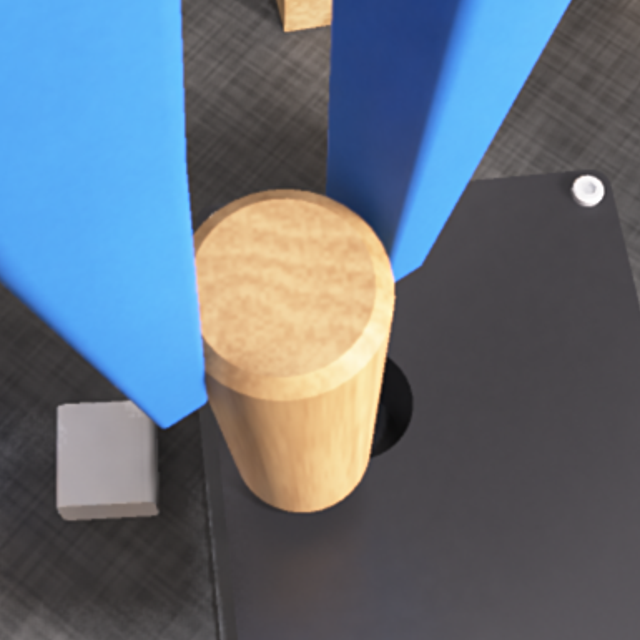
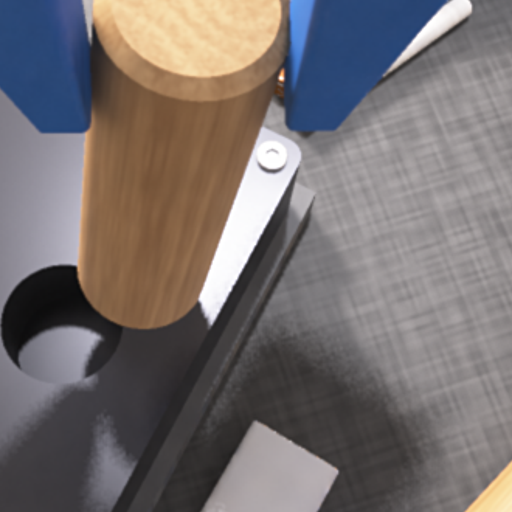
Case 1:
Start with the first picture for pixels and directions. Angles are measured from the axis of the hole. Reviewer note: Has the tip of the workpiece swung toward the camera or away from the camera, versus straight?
The tip has swung 8.1° away from the camera.
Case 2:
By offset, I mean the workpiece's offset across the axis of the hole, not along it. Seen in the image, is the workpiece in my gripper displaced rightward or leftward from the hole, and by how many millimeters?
Leftward, 7.8 mm
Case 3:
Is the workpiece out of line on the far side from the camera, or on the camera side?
On the camera side, 15.5 mm.
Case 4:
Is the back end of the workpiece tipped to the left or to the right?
left
